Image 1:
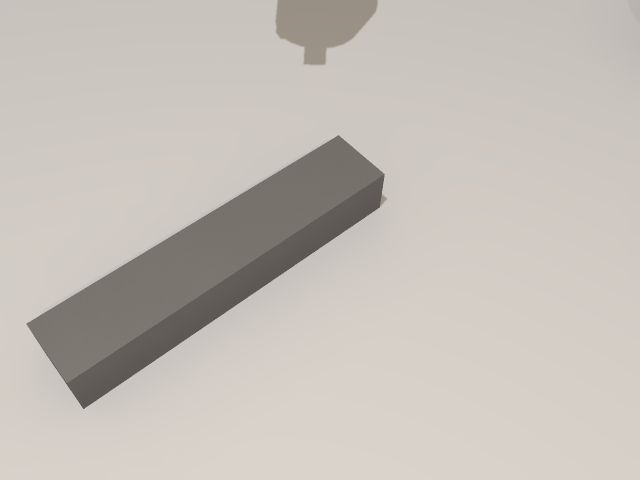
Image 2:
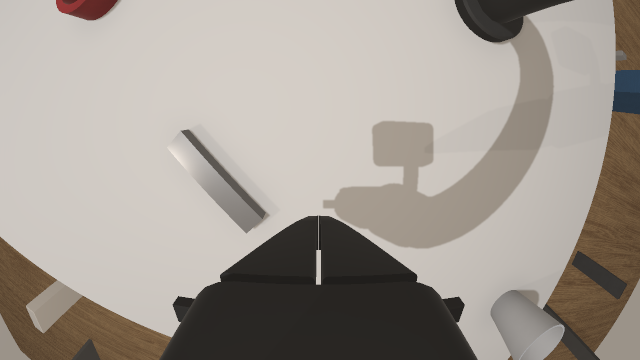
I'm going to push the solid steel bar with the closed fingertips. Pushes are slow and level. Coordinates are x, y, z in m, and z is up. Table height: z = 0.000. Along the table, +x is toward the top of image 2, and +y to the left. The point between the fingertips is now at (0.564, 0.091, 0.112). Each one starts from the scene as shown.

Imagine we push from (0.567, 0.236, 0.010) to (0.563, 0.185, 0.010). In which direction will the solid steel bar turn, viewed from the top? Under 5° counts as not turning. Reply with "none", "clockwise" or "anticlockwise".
clockwise

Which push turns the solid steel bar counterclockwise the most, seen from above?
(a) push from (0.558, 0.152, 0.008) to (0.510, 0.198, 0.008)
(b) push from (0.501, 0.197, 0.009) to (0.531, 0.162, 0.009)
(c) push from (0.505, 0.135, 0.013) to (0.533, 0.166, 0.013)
(b)

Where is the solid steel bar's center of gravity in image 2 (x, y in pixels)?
(215, 180)

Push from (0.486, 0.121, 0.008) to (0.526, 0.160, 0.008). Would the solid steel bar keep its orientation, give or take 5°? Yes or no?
Yes

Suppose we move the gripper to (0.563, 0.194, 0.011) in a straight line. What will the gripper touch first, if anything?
The solid steel bar

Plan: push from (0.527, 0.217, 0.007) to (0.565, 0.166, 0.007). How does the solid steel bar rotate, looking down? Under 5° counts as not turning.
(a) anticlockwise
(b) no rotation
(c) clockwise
a

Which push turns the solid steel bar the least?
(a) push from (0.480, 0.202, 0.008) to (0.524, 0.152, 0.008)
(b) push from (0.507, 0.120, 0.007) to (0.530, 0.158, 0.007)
(b)

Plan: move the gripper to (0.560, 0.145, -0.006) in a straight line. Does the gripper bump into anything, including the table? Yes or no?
Yes

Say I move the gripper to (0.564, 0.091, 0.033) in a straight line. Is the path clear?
Yes.

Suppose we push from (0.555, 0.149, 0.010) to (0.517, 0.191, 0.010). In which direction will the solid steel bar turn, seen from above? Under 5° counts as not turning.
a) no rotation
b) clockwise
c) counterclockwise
b

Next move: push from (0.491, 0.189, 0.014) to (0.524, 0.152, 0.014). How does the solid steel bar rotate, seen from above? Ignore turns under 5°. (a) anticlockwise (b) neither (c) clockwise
a

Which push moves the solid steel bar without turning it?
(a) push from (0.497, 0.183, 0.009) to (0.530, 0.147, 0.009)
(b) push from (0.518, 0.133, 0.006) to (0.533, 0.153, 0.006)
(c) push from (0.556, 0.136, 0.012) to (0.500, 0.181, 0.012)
(b)
